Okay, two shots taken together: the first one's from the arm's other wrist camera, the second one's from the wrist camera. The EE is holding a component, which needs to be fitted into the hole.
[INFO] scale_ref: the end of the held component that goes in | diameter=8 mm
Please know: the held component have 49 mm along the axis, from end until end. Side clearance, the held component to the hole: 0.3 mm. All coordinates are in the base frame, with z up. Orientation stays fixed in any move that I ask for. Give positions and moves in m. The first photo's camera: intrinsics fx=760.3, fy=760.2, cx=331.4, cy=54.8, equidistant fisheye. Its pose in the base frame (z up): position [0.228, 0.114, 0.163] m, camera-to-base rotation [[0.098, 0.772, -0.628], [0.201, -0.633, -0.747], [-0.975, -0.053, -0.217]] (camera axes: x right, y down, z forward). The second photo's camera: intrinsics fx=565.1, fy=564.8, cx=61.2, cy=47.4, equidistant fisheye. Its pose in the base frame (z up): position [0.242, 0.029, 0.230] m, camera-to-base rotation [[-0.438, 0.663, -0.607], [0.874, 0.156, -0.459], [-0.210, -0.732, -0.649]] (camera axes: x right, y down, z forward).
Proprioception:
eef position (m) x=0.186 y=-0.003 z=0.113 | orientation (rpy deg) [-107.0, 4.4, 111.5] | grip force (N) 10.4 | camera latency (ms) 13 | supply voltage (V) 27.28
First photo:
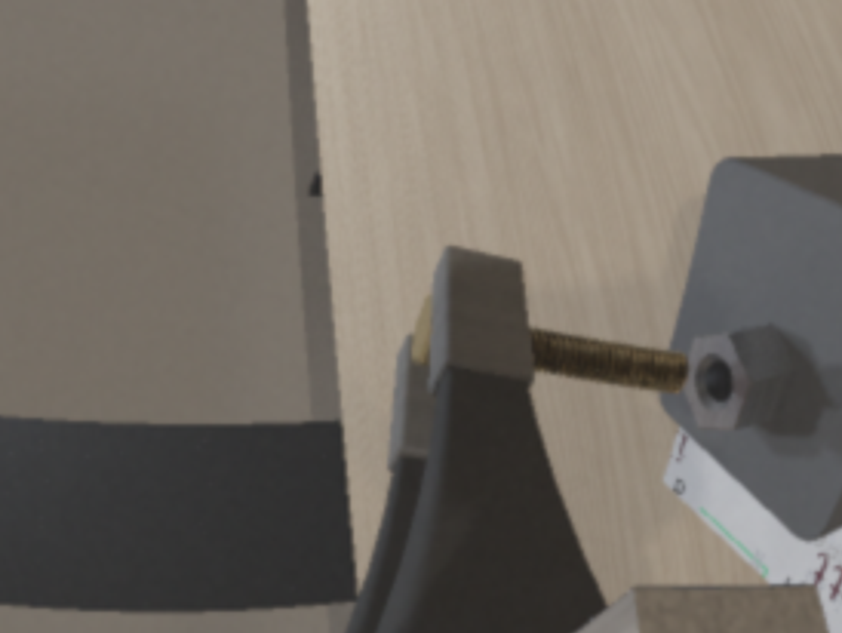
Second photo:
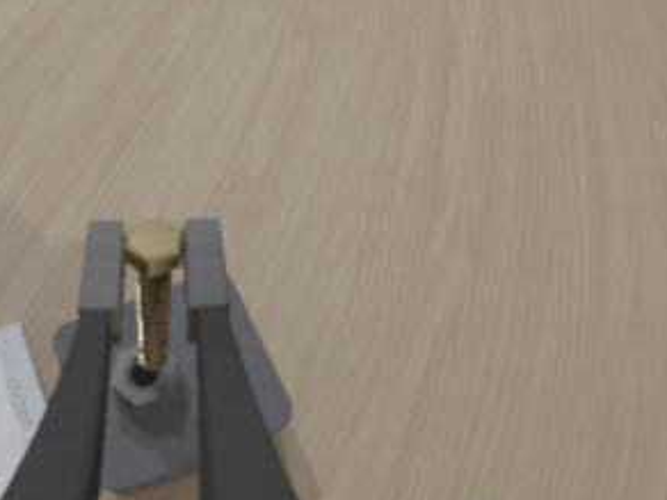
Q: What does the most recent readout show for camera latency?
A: 13 ms
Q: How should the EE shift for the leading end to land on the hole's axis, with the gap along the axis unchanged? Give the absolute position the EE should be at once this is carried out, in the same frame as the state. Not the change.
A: x=0.189 y=-0.006 z=0.113
